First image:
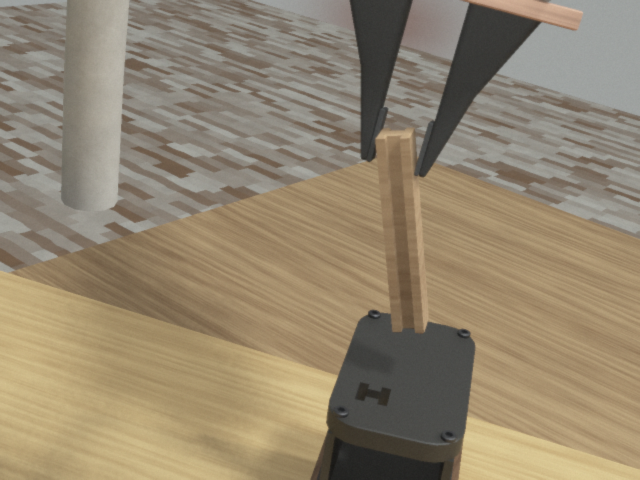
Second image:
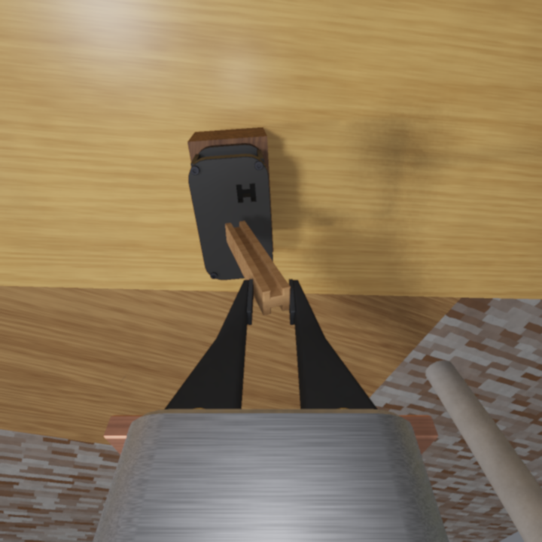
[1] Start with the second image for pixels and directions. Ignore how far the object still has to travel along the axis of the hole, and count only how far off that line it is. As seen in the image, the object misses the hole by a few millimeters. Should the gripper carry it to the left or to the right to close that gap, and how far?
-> To the right, 6.9 mm
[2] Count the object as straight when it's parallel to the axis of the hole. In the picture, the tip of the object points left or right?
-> left
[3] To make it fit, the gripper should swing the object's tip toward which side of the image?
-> Right
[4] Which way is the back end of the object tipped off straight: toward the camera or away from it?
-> The back end is tipped toward the camera.
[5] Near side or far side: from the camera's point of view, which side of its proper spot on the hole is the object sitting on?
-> Far side
